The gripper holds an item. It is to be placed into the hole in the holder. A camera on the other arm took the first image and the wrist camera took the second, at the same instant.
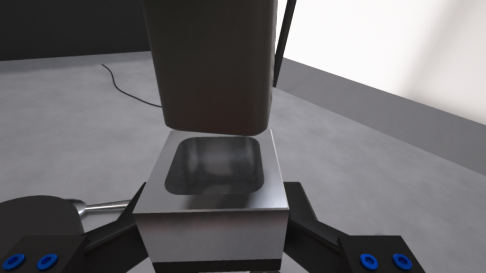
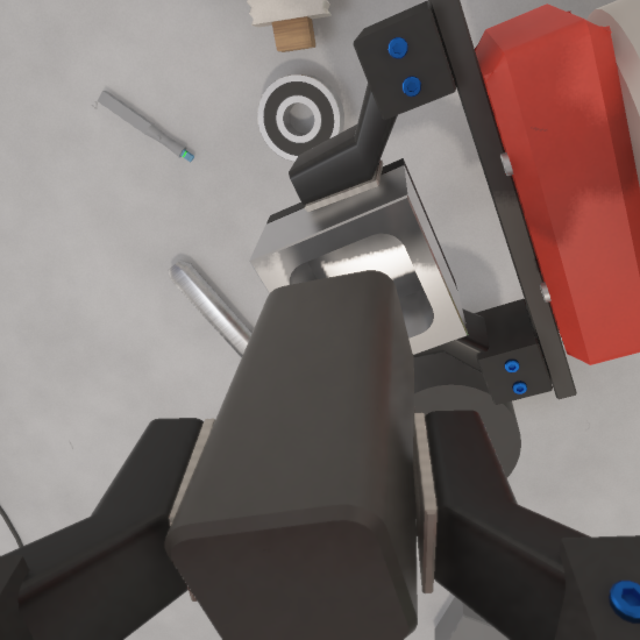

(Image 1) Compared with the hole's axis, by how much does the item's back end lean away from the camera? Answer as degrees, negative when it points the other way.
+2
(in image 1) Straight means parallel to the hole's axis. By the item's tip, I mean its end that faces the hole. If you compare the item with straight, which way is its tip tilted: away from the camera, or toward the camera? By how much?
Toward the camera, 2 degrees
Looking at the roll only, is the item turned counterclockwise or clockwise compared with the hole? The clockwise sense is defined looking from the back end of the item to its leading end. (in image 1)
Clockwise
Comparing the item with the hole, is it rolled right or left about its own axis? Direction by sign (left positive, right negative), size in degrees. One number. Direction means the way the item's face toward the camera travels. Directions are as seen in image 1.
+11
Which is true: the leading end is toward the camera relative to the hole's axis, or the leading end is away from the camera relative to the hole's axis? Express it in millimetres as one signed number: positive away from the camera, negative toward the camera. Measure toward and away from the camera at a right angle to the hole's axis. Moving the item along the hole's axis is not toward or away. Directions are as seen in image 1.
+3
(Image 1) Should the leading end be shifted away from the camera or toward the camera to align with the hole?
Toward
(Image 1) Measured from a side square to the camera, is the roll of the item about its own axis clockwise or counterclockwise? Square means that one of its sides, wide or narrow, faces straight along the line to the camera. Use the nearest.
Clockwise
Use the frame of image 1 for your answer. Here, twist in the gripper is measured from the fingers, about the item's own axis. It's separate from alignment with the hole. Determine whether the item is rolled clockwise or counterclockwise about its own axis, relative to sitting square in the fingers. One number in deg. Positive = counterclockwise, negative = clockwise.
+12
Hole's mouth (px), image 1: [217, 160]
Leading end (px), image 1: [223, 112]
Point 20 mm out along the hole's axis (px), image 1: [212, 103]
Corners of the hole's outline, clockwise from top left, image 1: [181, 137], [258, 136], [266, 193], [159, 195]
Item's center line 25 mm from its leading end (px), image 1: [219, 18]
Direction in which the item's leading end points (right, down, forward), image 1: [0.00, 0.86, 0.50]
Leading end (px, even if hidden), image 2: [342, 331]
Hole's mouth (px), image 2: [362, 300]
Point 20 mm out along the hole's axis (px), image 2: [360, 348]
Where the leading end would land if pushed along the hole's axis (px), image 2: [345, 295]
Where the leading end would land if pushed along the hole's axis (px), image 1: [226, 154]
